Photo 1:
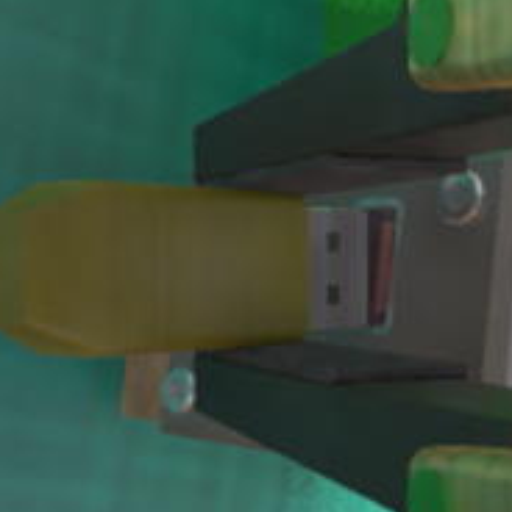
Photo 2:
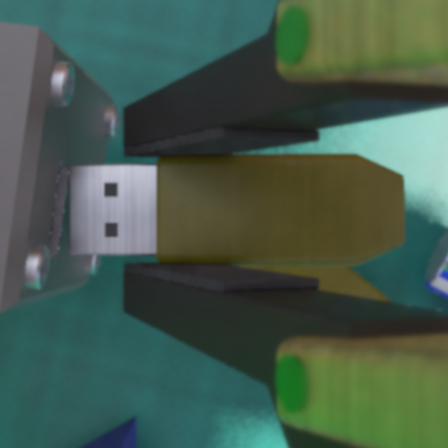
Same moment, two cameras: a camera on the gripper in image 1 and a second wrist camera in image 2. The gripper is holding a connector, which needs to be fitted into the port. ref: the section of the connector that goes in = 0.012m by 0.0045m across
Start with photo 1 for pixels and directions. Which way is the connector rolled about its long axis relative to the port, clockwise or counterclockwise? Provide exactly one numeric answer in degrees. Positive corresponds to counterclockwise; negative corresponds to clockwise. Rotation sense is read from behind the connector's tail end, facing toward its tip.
2
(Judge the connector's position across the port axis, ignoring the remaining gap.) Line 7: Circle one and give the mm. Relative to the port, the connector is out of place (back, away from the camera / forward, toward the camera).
Back, away from the camera, 1.4 mm
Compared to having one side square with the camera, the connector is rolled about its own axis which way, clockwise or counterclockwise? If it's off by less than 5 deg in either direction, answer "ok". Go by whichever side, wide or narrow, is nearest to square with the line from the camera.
ok
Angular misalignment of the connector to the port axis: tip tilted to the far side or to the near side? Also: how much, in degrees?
2 deg to the far side
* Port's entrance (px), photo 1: [372, 265]
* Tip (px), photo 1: [351, 268]
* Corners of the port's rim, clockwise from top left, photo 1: [359, 206], [398, 205], [385, 327], [346, 324]
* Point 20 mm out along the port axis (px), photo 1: [237, 236]
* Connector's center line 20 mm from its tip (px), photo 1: [214, 268]
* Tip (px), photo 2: [72, 209]
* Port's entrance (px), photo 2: [59, 211]
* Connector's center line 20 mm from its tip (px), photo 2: [220, 209]
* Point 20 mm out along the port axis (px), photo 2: [207, 232]
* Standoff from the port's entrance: 1.5 mm
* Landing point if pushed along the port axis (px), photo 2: [61, 208]
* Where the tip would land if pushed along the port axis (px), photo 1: [360, 270]
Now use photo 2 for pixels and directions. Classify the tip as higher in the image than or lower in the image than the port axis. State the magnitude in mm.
0.5 mm higher
